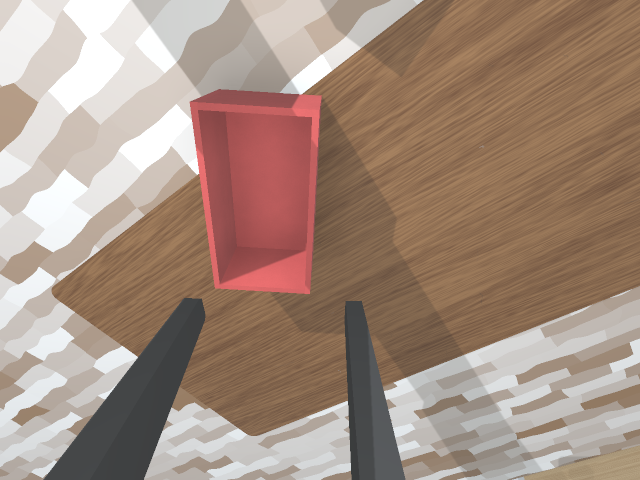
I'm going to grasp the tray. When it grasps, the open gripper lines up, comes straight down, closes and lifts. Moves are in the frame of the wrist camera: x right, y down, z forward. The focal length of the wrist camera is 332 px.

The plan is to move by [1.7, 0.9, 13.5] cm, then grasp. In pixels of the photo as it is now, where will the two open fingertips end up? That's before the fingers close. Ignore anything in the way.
[282, 284] and [353, 285]

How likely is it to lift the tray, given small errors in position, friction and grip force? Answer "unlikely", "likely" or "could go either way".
unlikely

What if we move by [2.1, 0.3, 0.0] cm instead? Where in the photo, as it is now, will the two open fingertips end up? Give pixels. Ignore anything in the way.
[255, 314] and [397, 316]

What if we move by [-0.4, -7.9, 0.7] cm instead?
[199, 121] and [333, 122]

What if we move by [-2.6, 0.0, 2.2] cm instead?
[165, 297] and [286, 299]

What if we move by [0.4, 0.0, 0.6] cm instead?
[217, 302] and [353, 305]

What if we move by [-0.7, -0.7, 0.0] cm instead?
[187, 289] and [328, 291]

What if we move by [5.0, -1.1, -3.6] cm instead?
[328, 294] and [522, 297]

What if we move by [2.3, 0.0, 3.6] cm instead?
[272, 292] and [384, 294]

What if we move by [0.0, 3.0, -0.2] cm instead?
[201, 381] and [345, 385]
